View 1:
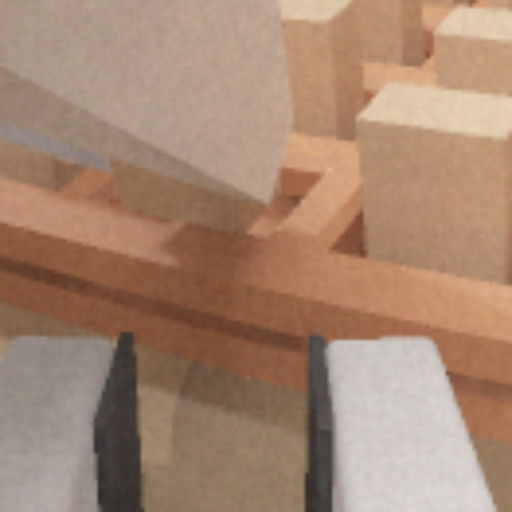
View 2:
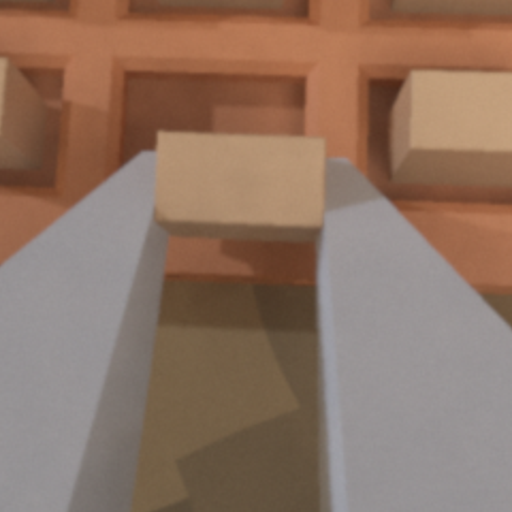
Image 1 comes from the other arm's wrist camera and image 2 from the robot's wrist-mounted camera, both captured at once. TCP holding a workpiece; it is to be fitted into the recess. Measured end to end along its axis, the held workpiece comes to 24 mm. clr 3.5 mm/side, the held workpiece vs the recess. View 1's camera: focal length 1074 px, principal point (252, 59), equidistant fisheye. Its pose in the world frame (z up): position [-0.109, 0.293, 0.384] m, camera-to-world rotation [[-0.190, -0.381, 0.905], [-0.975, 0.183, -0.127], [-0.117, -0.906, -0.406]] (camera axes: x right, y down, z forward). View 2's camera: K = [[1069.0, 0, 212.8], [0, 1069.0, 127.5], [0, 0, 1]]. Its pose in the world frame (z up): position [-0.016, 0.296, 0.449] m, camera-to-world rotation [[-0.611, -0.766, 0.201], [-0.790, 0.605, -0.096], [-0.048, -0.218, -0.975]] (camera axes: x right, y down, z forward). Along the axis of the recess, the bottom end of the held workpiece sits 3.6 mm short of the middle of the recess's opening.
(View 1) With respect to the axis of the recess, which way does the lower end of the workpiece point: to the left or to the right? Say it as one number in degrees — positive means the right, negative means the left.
2

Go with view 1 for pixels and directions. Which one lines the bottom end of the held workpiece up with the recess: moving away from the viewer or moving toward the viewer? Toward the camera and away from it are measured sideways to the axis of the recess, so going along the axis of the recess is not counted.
away

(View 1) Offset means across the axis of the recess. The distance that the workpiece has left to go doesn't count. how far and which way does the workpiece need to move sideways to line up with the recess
2.0 mm right

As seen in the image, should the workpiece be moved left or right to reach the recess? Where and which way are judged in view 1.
Right
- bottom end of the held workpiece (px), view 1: (200, 200)
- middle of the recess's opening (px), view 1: (213, 180)
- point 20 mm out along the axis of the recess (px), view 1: (191, 39)
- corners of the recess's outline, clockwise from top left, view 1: (103, 195), (170, 138), (324, 164), (265, 230)
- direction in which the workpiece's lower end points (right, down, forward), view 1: [0.14, 0.89, 0.44]
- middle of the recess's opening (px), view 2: (212, 130)
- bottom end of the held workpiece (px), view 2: (244, 202)
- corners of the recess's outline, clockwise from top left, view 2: (122, 66), (307, 72), (304, 195), (114, 188)
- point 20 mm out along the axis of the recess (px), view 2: (203, 91)
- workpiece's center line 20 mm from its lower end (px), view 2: (240, 183)
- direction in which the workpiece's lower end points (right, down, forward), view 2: [0.05, 0.17, 0.98]
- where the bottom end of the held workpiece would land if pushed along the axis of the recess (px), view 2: (245, 206)
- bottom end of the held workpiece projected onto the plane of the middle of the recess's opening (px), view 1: (205, 226)

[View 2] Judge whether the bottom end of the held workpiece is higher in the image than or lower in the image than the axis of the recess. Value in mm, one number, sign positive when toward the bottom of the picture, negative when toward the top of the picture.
10.0

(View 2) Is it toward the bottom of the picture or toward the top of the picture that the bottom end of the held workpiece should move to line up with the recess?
up

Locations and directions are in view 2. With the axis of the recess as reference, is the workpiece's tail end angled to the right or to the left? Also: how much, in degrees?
0°
